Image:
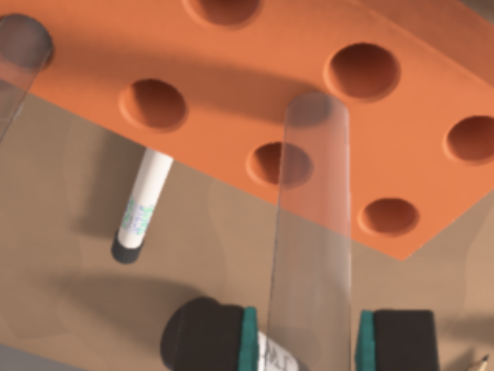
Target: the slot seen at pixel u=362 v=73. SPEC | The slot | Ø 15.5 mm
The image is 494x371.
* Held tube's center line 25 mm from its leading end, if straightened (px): (314, 193)
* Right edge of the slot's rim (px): (397, 73)
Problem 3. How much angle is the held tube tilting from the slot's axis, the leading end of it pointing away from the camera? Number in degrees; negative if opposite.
-1.5
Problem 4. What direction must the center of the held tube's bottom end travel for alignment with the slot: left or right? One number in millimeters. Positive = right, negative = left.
10
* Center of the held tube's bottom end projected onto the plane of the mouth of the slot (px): (316, 109)
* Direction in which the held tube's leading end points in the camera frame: [0.04, -0.73, 0.68]
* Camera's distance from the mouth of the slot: 14.0 cm
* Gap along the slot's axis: 2 mm
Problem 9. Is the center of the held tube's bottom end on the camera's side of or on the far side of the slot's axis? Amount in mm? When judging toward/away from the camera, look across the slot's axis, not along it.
10 mm to the far side
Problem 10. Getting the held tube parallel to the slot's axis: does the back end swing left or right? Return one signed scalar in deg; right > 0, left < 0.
0.3
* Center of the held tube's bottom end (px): (316, 113)
